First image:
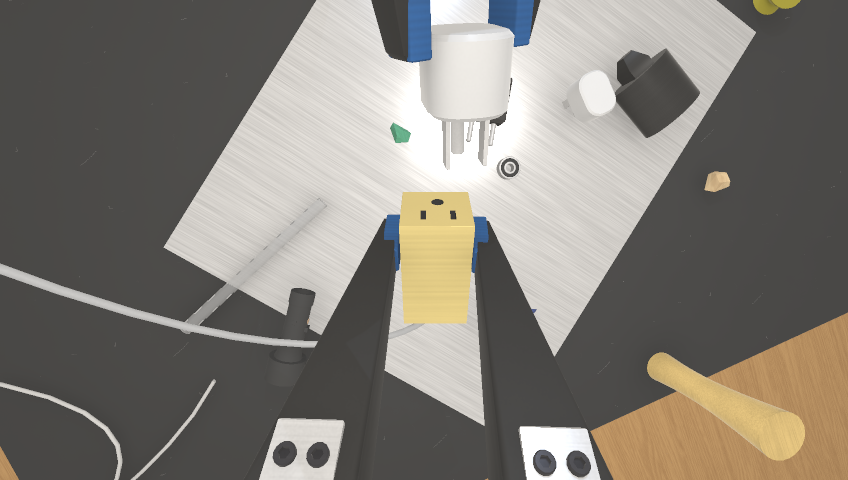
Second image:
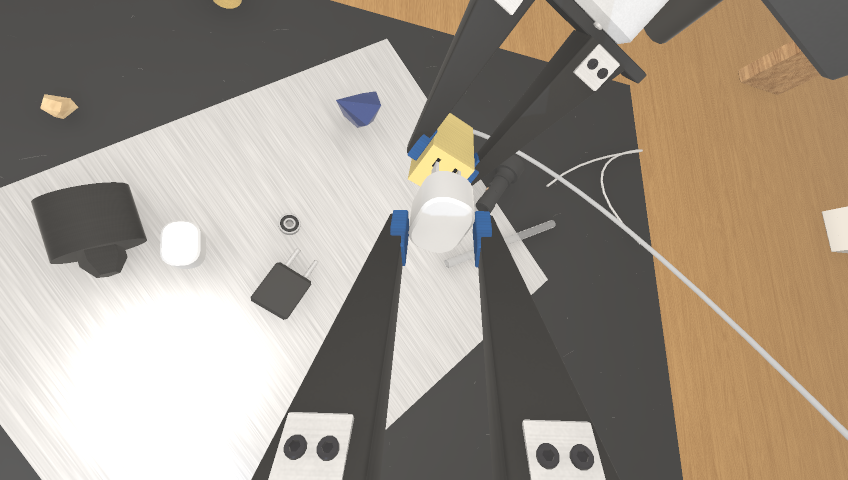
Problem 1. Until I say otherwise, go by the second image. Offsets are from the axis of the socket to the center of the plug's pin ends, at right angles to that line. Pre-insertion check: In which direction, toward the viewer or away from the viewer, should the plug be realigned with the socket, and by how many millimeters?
Away from the viewer, 16.6 mm
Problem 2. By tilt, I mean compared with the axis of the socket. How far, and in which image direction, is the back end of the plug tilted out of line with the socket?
2° to the right
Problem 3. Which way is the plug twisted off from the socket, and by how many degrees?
Counterclockwise, 9°
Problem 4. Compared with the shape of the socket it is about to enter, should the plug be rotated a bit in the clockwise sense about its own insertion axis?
Yes
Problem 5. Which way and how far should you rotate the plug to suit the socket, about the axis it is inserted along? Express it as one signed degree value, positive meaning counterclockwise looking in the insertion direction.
-9°
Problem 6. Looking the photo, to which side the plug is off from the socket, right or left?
Right
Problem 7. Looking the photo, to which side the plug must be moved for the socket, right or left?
Left
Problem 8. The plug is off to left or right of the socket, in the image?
Right
